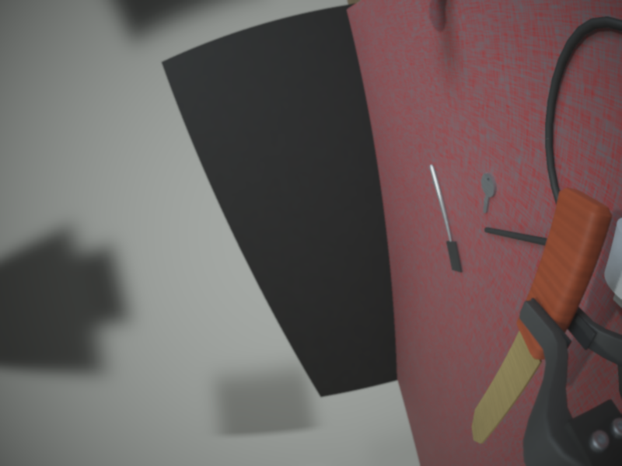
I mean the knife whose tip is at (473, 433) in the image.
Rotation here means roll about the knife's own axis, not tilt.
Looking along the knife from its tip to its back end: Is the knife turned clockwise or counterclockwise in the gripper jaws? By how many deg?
Counterclockwise, 12°
